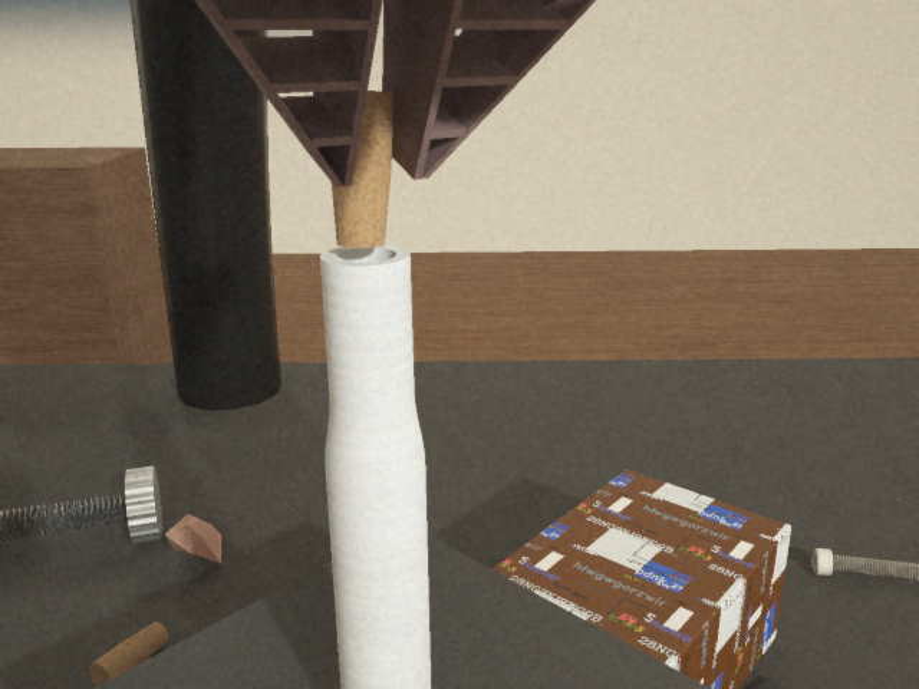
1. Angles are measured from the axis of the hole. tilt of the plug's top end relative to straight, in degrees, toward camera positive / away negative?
-6°

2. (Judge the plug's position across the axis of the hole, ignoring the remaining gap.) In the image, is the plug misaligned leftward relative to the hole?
Yes

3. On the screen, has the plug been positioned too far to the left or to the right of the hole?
It has been positioned too far to the left.

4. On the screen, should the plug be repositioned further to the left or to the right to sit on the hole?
It should be repositioned further to the right.

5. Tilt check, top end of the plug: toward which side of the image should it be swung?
Left
